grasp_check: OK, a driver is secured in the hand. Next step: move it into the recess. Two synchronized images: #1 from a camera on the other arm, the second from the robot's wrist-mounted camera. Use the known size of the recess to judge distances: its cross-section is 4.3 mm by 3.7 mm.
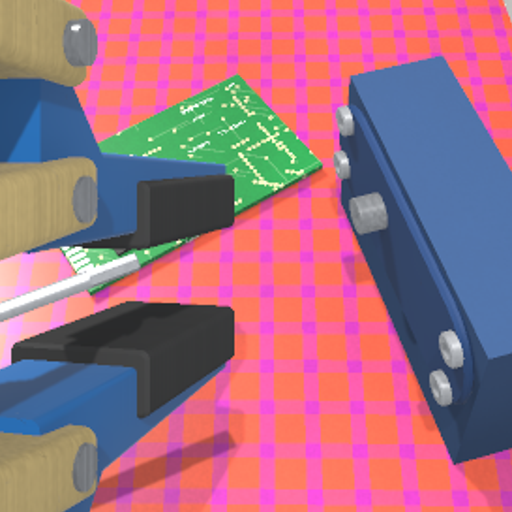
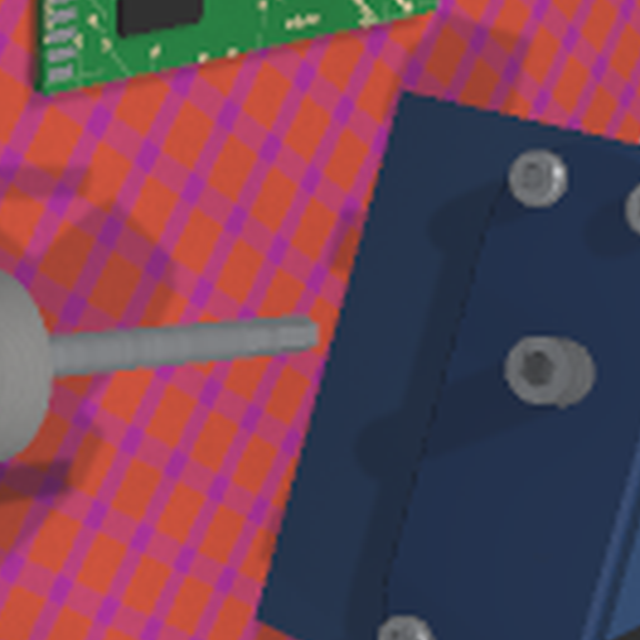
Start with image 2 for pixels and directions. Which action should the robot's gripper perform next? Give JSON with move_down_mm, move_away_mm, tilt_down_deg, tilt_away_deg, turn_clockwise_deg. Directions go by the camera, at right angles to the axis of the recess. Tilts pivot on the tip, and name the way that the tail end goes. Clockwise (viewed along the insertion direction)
{"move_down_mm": 0.7, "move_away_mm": 1.4, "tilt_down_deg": -8, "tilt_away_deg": -2, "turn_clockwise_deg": 12}
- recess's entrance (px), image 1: [355, 216]
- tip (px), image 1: [138, 261]
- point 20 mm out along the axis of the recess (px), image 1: [259, 239]
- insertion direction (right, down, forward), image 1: [0.97, -0.22, 0.14]
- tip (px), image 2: [306, 333]
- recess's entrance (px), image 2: [537, 369]
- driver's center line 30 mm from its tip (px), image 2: [84, 353]
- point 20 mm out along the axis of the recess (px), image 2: [434, 356]
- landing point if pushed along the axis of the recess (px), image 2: [549, 364]
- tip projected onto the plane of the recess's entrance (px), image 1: [354, 209]
